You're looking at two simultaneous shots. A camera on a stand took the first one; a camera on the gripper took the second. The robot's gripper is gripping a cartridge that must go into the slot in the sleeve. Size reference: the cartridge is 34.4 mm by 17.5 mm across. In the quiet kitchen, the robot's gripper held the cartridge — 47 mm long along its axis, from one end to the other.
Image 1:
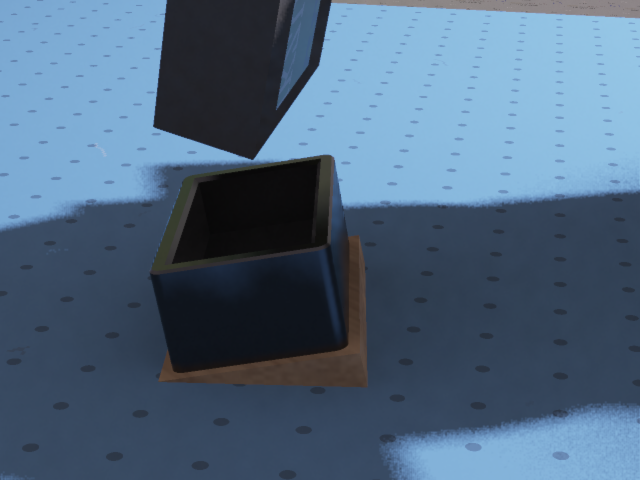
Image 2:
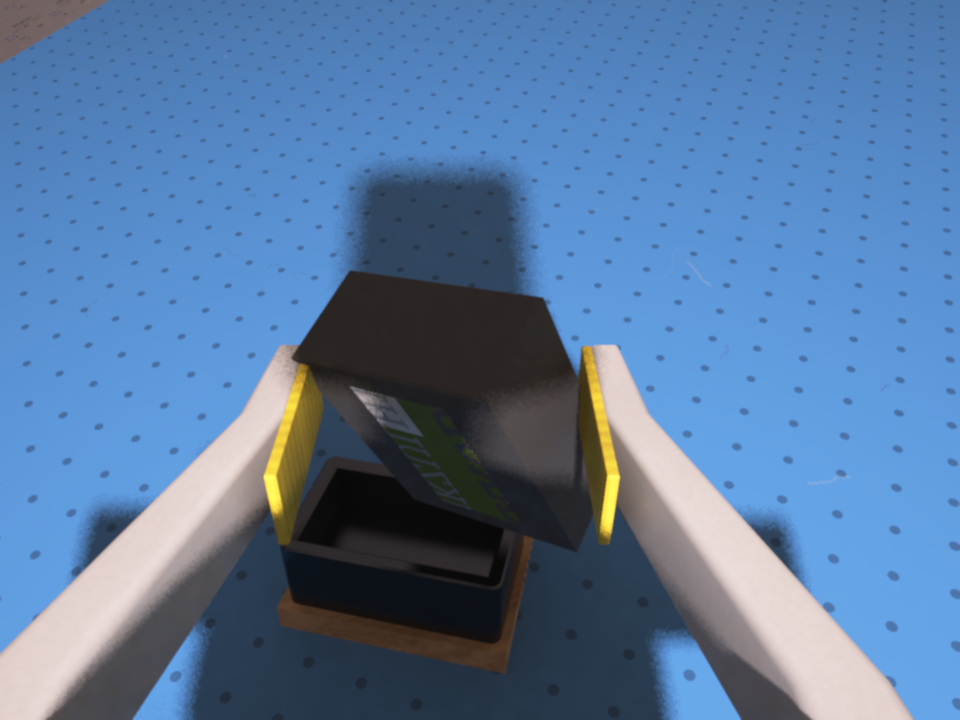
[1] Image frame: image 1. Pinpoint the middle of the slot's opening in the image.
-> (249, 207)

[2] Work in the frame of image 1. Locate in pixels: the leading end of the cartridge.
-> (240, 96)

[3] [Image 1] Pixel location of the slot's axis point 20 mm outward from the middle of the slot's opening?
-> (224, 87)

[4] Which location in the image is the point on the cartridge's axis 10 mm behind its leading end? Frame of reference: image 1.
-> (248, 46)

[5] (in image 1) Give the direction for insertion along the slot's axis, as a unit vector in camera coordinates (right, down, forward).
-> [0.17, 0.92, 0.36]

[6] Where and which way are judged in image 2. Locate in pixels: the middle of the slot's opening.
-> (406, 515)

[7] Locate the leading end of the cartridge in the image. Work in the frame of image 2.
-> (511, 483)

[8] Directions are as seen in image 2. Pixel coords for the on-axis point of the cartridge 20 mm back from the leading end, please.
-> (474, 426)

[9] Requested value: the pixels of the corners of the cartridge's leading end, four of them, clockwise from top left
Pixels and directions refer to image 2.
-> (456, 427), (611, 467), (576, 550), (418, 499)

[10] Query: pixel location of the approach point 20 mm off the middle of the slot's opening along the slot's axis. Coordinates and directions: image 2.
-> (400, 439)

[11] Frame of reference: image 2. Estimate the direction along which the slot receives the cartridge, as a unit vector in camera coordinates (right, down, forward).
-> [0.00, 0.80, 0.59]

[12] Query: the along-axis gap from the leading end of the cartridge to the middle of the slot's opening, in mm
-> 12.8

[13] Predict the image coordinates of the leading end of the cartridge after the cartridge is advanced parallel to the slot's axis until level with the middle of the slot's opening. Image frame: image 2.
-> (509, 531)

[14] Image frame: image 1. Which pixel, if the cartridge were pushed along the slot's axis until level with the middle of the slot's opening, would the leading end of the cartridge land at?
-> (254, 166)

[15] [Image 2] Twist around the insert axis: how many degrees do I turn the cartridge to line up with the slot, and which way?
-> 16.6°, counterclockwise

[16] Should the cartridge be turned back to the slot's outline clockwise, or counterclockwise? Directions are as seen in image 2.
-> counterclockwise

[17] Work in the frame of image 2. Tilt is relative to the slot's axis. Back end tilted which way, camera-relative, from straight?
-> Toward the camera.

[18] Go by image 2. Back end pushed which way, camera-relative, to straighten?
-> Away from the camera.

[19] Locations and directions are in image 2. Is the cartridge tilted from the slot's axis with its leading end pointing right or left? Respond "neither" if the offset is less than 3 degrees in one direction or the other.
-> right

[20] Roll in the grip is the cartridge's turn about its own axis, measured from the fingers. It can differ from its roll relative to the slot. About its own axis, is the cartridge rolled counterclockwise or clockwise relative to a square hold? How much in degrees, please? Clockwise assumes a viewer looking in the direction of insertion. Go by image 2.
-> 27.3 degrees clockwise

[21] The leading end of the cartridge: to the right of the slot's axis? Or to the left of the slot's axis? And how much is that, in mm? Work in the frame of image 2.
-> 20.2 mm right

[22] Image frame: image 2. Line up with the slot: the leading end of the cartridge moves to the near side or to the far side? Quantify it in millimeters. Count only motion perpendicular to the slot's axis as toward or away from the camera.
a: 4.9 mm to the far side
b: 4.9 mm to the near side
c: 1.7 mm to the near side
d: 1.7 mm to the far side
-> a

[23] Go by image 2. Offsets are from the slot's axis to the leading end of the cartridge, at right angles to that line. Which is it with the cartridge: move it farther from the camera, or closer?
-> Move it farther from the camera, 4.9 mm.

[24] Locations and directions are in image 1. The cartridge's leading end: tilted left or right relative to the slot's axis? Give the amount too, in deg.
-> 16.9 degrees left

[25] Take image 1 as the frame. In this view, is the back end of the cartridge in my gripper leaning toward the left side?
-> No
